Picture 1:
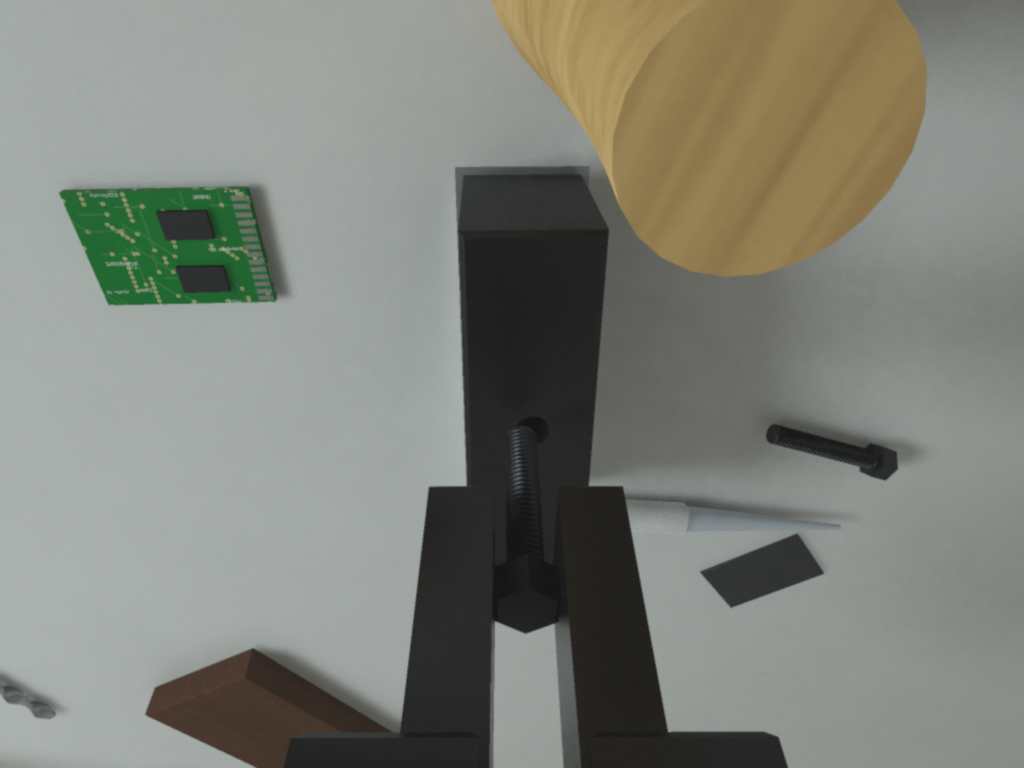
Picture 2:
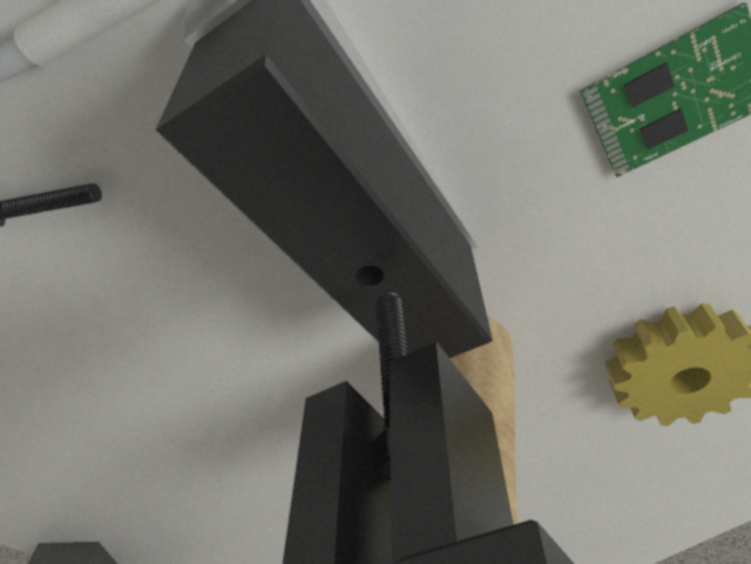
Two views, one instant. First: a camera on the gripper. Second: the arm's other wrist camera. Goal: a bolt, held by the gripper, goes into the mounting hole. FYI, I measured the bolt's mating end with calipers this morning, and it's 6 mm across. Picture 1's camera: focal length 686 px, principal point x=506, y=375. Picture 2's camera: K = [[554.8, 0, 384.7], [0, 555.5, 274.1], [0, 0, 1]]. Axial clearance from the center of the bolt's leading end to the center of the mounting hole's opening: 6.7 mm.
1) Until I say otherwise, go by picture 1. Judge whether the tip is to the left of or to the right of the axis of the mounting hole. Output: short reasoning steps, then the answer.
Tip at x=521, y=437, mounting hole at x=532, y=430
Gap along the axis ≈ 6.7 mm
Pushed straight in, it lands at x=519, y=417
Its miss has a component of 11.8 px to the left
Scale that way ≈ 4.97 px/mm
Offset = 11.8 / 4.97 = 2.4 mm
Final answer: Left
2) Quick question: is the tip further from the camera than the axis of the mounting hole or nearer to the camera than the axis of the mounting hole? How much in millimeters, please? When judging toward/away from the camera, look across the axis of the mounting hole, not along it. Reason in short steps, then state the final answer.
Picture 1: tip at x=521, y=437, mounting hole at x=532, y=430
Picture 2: tip at x=388, y=300, mounting hole at x=369, y=275
Let g be the gap along the axis, d the offset away from picture 1's camera, and s the offset to the right in picture 1
s ≈ -2.4 mm
In picture 1 it looks 1.0 mm out along the axis: 0.57 g + 0.82 d + 0.01 s = 1.0
In picture 2 it looks 5.7 mm out along the axis: 0.71 g - 0.56 d + 0.42 s = 5.7
Solving: g = 6.7 mm, d = -3.4 mm
Final answer: 3.4 mm nearer
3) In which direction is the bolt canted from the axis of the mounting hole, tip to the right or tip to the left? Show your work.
Tip at x=521, y=437
30 mm back along its center line: x=525, y=552
If it were straight, that would be at x=530, y=550
The difference has a component of 6.1 px to the left
At about 6.5 px/mm, that's 6.1 / 6.5 = 0.9 mm
Its rear end leans asin(0.9 / 30) = 2° that way, so its tip points to the right
Final answer: Right
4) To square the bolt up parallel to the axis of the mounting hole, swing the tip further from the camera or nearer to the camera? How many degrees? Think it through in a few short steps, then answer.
If it were straight, the bolt would be seen about 35° from end-on
It's seen about 36° from end-on
Its rear end leans 36 - 35 = 1° further from the camera, so its tip points nearer to the camera
Final answer: 1 degree further
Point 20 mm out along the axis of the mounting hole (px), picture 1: x=539, y=495
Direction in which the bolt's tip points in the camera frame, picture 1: [0.00, -0.52, 0.86]
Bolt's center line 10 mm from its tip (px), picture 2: x=391, y=333
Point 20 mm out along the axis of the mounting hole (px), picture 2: x=372, y=344
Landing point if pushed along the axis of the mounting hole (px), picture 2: x=386, y=279
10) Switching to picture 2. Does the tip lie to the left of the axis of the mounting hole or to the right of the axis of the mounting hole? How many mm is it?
3.9 mm right
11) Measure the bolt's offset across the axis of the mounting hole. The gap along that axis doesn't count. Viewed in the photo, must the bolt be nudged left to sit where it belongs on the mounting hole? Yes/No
Yes
